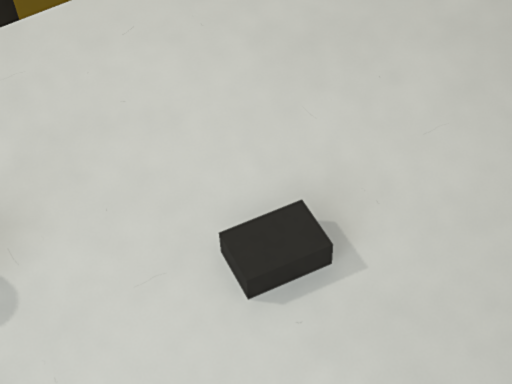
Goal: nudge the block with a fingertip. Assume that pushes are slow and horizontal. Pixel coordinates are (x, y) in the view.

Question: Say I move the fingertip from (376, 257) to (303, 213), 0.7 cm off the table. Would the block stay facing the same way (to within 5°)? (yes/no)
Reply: no
